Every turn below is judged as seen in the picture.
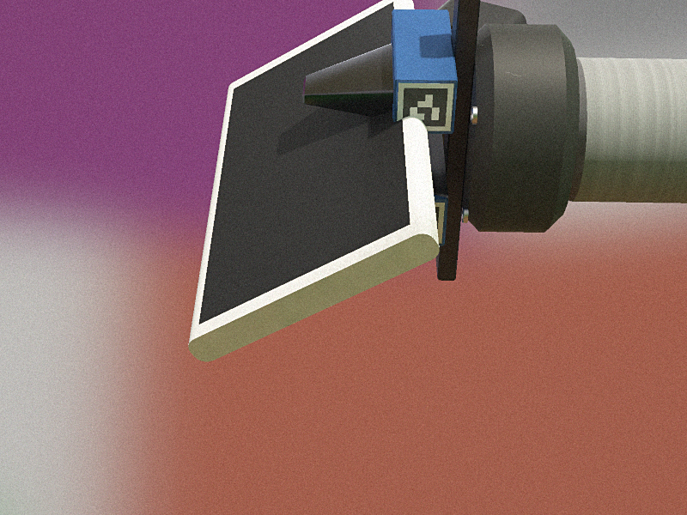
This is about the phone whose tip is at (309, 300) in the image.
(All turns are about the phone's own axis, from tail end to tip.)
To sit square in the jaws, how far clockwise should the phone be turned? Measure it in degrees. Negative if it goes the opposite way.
32
